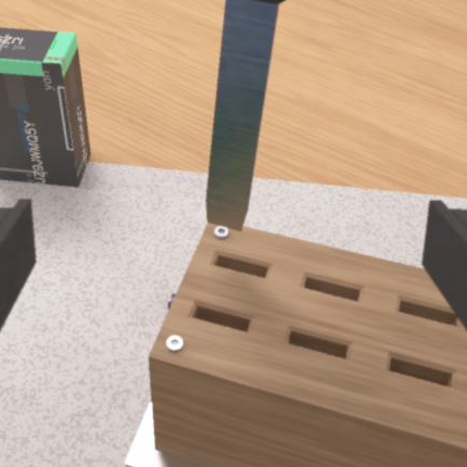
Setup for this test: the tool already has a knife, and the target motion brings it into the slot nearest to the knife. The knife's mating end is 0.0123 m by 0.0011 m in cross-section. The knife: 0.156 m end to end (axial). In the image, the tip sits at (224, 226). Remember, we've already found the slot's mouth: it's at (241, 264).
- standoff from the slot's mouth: 11 mm
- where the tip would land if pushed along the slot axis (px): (222, 252)
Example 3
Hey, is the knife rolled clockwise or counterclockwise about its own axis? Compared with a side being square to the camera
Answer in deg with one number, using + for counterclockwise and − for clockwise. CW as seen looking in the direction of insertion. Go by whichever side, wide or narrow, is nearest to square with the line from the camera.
-13
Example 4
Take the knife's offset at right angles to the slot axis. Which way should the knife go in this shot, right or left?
It should go right.
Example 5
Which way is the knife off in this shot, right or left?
It's off to the left.
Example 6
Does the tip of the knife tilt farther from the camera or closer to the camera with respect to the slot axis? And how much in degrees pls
closer, 5°
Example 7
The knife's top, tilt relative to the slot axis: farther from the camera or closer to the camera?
farther
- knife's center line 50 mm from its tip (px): (243, 71)
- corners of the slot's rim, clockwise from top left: (217, 252), (269, 265), (265, 276), (213, 263)
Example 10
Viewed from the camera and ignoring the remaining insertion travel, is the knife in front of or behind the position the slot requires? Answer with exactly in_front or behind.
behind
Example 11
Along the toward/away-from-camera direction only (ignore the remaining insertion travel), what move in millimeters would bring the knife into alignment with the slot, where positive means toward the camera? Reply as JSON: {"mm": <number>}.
{"mm": 4}
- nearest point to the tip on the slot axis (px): (243, 238)
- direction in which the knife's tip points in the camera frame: [-0.05, 0.76, 0.65]
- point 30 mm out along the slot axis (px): (247, 189)
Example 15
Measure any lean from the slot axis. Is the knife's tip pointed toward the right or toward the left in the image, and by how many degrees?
Toward the left, 3°
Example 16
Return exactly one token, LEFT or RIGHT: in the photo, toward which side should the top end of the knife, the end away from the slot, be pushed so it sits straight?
LEFT
